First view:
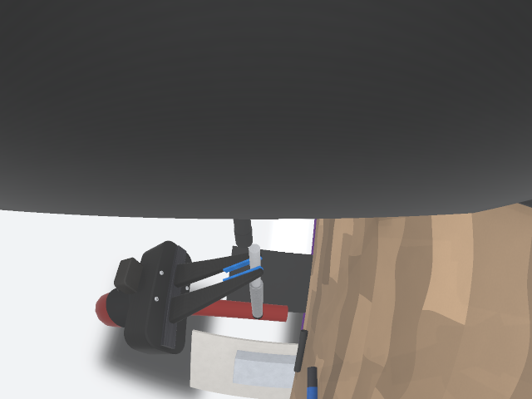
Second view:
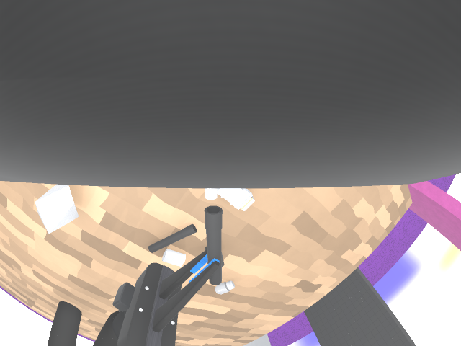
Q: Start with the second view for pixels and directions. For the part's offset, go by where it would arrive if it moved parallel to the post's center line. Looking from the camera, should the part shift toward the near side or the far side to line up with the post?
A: Far side
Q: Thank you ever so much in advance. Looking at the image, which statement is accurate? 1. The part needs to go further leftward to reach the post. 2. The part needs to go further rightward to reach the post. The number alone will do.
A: 1
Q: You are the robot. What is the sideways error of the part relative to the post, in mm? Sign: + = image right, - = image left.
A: +1.7 mm
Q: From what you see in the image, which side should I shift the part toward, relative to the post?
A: The left
